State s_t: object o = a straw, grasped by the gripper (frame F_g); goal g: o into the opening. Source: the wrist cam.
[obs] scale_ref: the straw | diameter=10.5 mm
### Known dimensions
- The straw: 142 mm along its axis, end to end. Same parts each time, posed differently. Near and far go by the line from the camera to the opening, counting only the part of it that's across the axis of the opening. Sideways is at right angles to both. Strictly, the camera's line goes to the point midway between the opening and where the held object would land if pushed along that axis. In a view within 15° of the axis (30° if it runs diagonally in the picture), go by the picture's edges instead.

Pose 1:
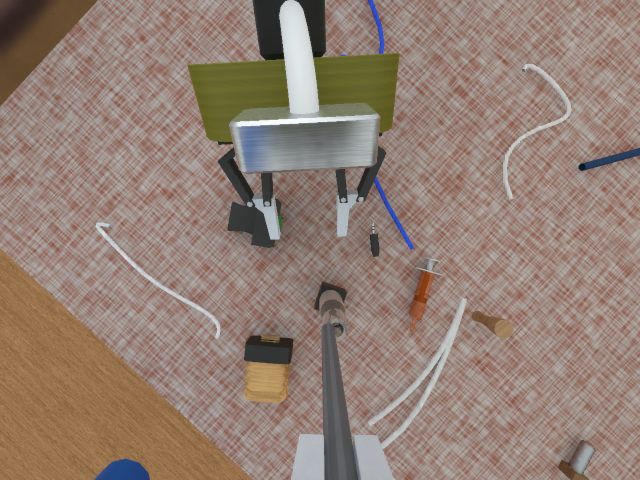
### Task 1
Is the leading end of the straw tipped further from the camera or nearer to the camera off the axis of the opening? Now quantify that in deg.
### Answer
Nearer, 1°
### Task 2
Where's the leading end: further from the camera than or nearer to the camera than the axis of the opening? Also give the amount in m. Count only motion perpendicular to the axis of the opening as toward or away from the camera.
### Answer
Nearer, 0.0010 m
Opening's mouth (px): [336, 329]

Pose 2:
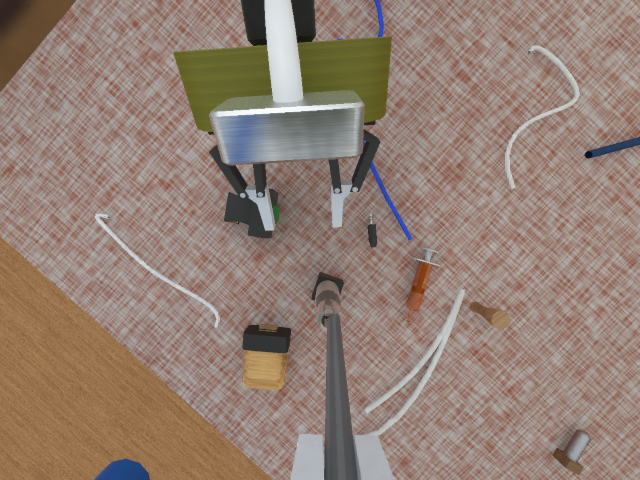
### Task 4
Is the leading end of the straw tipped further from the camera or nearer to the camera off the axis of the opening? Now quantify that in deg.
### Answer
Nearer, 2°
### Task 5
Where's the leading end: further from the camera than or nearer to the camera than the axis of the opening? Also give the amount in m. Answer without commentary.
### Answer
Further, 0.0005 m
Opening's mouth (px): [329, 320]

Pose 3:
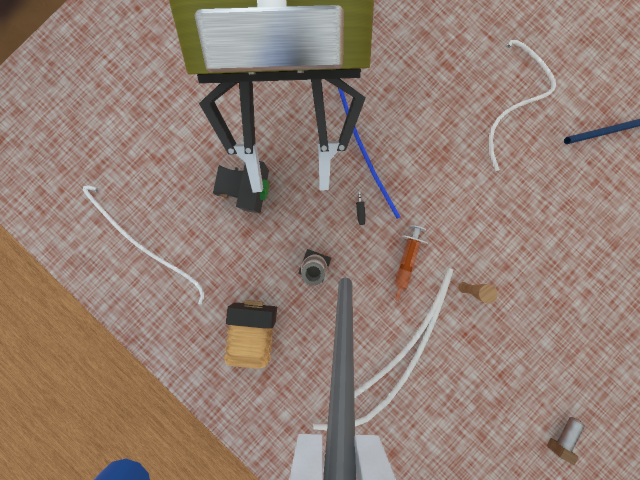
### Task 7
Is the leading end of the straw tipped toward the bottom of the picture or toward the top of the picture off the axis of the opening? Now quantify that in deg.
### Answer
Up, 22°
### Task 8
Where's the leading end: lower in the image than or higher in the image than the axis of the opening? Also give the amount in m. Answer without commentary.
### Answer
Lower, 0.0071 m
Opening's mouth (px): [313, 273]

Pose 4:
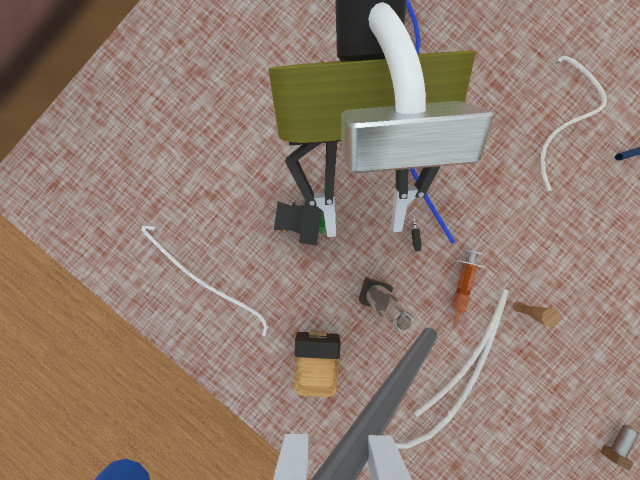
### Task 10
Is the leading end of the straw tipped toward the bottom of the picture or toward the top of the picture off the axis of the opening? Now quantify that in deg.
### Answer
Up, 2°
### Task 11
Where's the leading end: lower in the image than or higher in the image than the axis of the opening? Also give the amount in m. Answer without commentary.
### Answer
0.0000 m
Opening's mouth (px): [404, 322]

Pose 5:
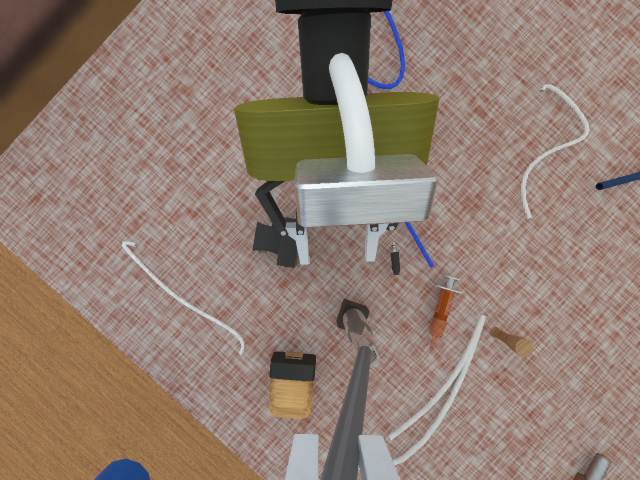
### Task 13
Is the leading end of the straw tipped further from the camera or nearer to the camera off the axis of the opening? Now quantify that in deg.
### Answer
Further, 12°
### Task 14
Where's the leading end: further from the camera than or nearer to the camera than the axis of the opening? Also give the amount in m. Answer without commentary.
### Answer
Nearer, 0.0097 m
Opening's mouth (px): [369, 356]

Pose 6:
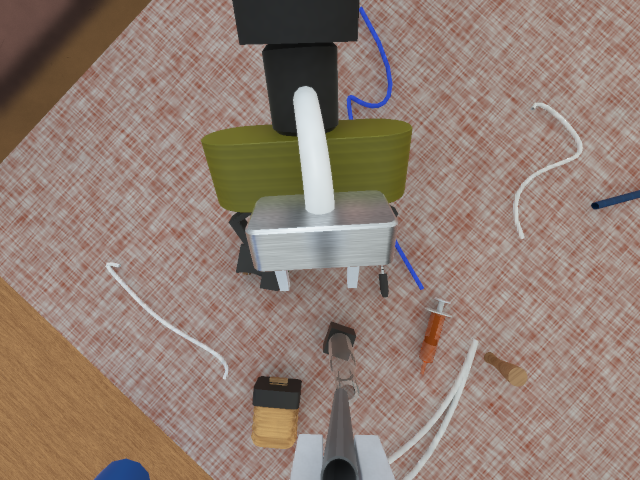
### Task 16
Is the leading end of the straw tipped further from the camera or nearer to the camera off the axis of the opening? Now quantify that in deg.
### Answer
Further, 22°
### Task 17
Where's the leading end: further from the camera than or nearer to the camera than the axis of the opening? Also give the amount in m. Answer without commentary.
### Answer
Nearer, 0.0014 m
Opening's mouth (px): [347, 392]

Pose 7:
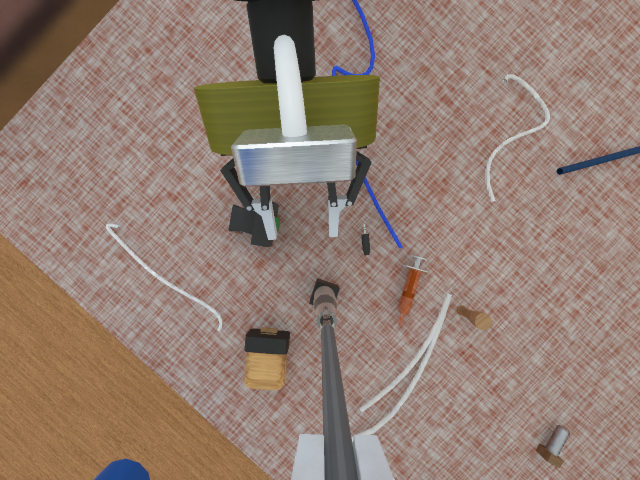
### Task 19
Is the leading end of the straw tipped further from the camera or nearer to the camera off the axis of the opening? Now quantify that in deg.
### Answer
0°
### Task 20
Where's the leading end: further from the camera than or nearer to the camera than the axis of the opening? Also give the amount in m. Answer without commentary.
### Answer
0.0000 m
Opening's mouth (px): [326, 321]

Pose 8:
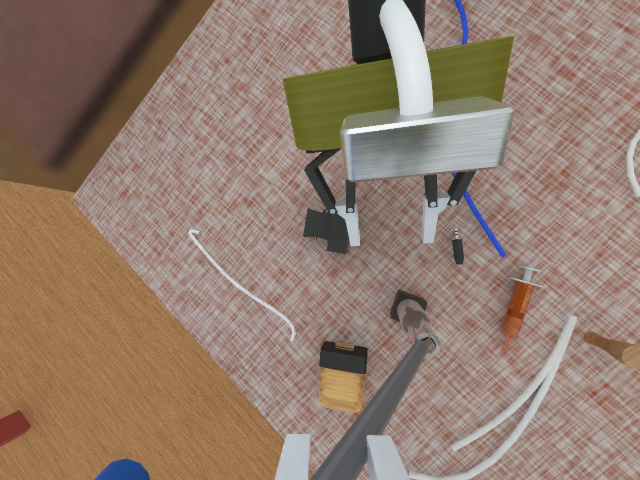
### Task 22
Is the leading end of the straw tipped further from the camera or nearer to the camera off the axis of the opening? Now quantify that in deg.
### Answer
Further, 11°
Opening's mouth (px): [427, 345]
